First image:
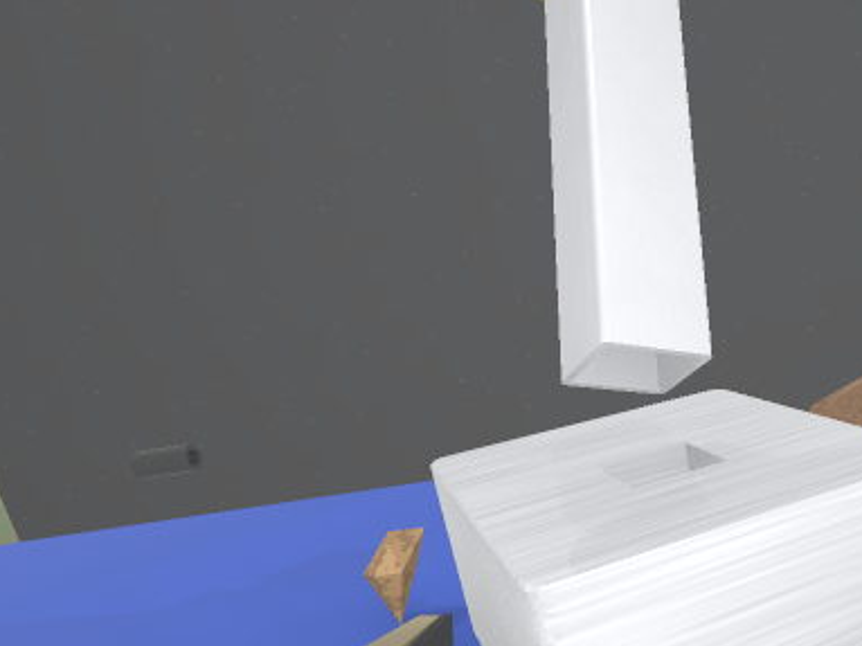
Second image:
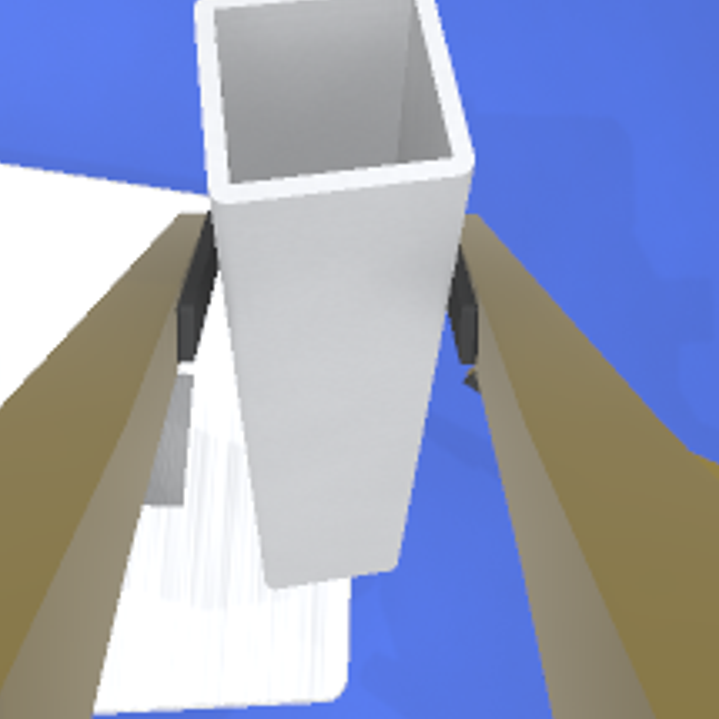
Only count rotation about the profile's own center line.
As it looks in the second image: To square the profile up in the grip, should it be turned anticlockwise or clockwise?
Clockwise
